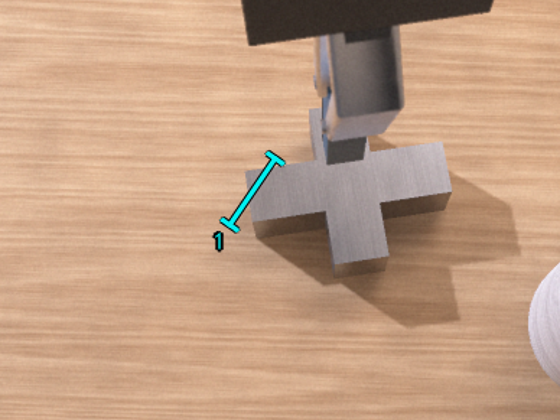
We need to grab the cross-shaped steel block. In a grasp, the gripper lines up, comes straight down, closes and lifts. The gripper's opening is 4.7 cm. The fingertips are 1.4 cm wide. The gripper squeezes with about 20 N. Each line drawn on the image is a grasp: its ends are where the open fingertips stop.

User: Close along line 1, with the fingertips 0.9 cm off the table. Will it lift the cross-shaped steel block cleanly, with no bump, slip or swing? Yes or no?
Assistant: No
